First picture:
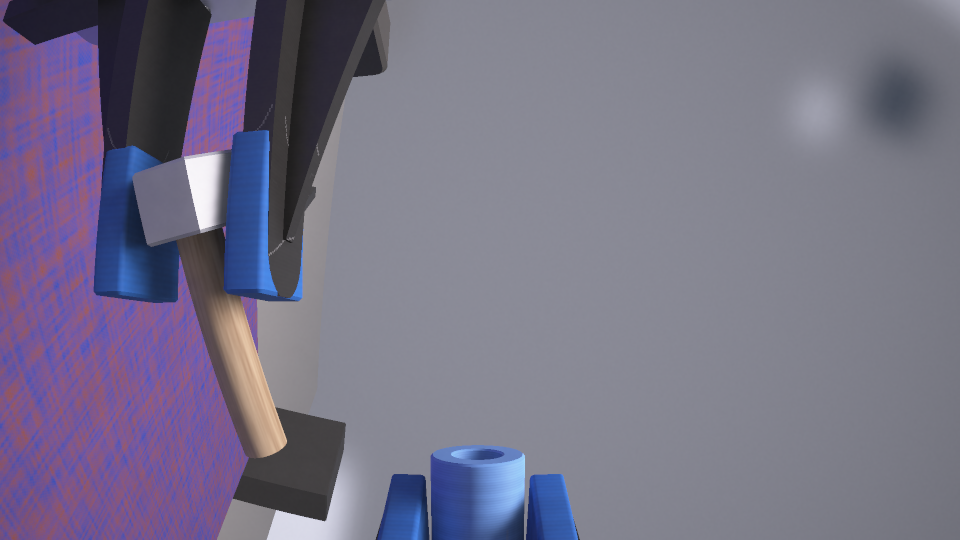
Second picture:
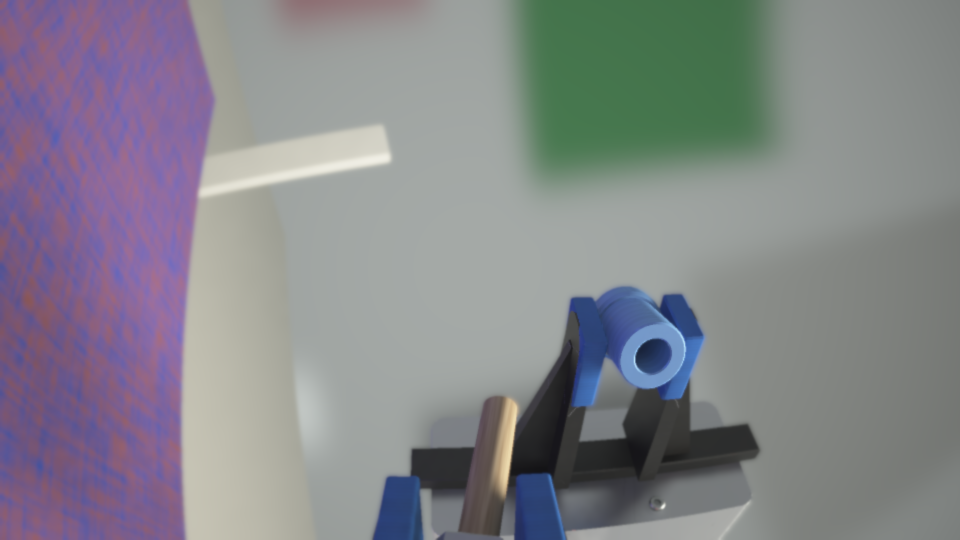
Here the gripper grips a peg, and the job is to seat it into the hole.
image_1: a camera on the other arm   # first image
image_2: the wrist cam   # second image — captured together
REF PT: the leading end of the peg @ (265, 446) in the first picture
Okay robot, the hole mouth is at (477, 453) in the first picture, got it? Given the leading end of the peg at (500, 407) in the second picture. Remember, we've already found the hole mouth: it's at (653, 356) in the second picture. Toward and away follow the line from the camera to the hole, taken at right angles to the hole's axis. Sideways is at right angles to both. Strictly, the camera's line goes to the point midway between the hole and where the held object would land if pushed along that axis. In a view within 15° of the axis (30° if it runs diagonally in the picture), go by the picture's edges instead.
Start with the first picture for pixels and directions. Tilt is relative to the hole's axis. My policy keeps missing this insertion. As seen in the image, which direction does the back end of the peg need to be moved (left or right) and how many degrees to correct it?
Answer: Right, 15 degrees
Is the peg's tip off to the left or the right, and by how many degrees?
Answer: The right, 15°
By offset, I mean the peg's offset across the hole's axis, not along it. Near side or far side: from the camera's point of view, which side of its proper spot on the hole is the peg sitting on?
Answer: Near side
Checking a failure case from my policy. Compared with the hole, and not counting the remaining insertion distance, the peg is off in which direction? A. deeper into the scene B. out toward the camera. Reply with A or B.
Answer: B
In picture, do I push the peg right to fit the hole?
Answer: Yes
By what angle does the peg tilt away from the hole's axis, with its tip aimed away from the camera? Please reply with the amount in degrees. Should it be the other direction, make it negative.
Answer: 16
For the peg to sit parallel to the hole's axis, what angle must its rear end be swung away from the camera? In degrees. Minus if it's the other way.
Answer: 16
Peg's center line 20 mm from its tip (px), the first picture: (225, 330)
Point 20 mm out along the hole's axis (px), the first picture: (477, 337)
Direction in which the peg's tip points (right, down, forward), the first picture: [0.20, 0.96, 0.19]
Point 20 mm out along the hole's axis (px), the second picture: (689, 398)
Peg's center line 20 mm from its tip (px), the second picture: (487, 483)
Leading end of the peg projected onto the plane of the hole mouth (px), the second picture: (499, 403)
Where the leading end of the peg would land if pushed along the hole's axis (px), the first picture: (266, 456)
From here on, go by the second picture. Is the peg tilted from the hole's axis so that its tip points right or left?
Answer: Right
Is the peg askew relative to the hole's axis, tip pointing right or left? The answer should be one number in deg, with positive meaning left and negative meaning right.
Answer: -19
